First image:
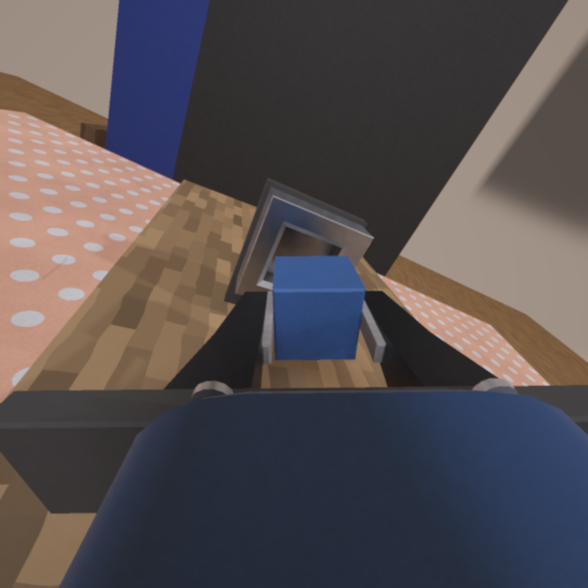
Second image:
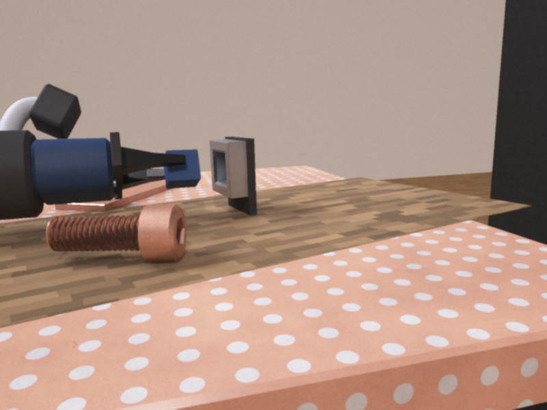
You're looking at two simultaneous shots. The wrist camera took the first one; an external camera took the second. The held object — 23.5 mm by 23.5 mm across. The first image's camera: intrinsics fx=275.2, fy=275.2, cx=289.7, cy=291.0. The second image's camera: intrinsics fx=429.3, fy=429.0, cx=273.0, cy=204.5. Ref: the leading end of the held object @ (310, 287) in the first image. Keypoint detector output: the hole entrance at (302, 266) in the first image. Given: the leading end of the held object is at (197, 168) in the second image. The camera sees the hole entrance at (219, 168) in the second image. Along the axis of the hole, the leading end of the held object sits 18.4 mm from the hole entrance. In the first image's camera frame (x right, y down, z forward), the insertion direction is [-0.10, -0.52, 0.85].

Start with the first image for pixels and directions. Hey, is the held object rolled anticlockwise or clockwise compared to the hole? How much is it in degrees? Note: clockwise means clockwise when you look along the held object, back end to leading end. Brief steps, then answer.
Across its leading end, its midline runs from (278, 287) to (342, 287)
Matched to the hole, that would run from (280, 276) to (338, 298)
So it's rolled about 23° anticlockwise
Final answer: Anticlockwise, 23°
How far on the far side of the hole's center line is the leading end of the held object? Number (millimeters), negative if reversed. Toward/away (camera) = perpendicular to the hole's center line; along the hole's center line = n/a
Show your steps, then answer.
The first image: leading end at (310, 287), hole at (302, 266)
The second image: leading end at (197, 168), hole at (219, 168)
Let g be the gap along the axis, d the offset away from the first image's camera, and s the offset to the right in the first image
s ≈ 0.4 mm
In the first image it looks 7.7 mm out along the axis: 0.47 g + 0.88 d = 7.7
In the second image it looks 17.4 mm out along the axis: 0.94 g - 0.18 d - 0.28 s = 17.4
Solving: g = 18.4 mm, d = -1.1 mm
Final answer: -1.1
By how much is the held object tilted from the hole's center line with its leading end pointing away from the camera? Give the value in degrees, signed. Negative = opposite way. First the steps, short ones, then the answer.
If it were straight, the held object would be seen about 32° from end-on
It's seen about 28° from end-on
Its back end leans 32 - 28 = 4° nearer to the camera, so its leading end points further from the camera
Final answer: 4
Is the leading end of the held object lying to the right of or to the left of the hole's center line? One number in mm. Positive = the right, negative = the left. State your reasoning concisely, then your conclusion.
Leading end at (310, 287), hole at (302, 266)
Gap along the axis ≈ 18.4 mm
Pushed straight in, it lands at (302, 264)
Its miss has a component of 1.1 px to the right
Scale that way ≈ 2.48 px/mm
Offset = 1.1 / 2.48 = 0.4 mm
Final answer: 0.4
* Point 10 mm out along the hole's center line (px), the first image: (306, 278)
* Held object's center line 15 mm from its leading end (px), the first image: (314, 310)
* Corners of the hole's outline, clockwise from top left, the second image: (213, 151), (224, 153), (225, 185), (215, 181)
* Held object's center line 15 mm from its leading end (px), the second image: (177, 169)
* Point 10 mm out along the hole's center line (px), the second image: (207, 169)
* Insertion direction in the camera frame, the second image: [0.89, -0.12, 0.44]
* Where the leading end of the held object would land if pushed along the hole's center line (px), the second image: (219, 166)
